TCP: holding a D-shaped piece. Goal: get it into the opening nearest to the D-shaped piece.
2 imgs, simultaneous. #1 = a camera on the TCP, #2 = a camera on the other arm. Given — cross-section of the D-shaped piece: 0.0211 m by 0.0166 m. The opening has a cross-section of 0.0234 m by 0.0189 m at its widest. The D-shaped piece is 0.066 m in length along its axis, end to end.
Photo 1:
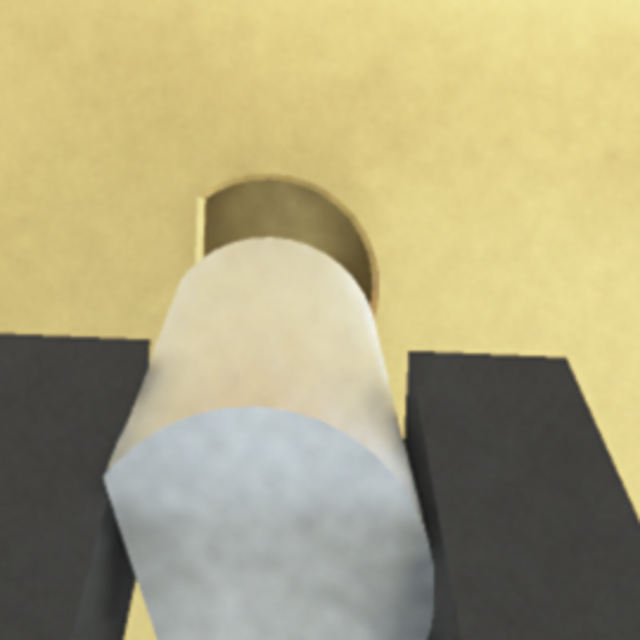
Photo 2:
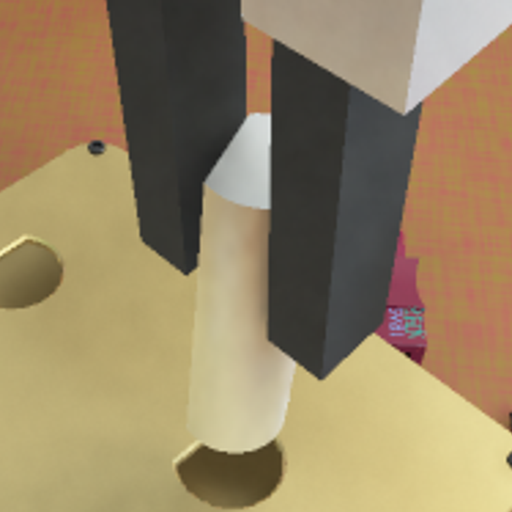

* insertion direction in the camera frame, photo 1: [0.02, -0.05, 1.00]
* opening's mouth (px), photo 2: [229, 457]
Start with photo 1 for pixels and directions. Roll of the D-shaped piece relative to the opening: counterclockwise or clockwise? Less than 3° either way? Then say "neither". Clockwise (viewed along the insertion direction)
counterclockwise
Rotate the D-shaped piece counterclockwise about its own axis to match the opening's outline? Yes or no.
no
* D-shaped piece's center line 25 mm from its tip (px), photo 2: [242, 328]
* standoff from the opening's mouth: 22 mm
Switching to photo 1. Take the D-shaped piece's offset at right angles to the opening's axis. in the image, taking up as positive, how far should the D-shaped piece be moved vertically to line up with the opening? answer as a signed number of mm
+2 mm
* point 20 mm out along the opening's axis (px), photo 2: [236, 405]
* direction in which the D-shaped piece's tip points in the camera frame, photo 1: [0.02, -0.05, 1.00]
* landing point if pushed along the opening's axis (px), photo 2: [224, 464]
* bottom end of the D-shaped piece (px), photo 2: [232, 407]
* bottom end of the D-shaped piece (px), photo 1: [267, 345]
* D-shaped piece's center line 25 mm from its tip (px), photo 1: [262, 410]
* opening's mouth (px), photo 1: [266, 286]
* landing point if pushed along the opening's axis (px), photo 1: [270, 303]
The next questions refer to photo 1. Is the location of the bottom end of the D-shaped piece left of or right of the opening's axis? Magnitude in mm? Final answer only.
0 mm
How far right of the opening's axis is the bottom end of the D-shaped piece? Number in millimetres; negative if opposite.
0
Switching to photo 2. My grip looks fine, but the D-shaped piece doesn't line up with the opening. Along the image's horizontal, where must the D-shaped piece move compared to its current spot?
To the right of it.
